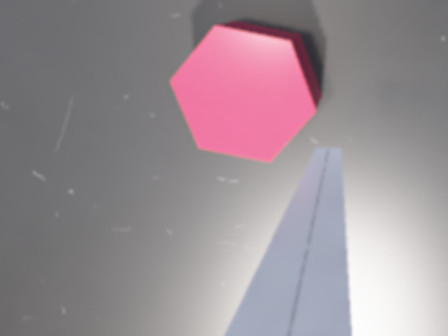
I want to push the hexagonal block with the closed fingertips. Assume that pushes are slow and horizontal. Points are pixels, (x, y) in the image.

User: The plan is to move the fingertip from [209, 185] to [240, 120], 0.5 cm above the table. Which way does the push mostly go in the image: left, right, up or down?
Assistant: up

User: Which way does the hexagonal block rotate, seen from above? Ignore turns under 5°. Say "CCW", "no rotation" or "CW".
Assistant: no rotation
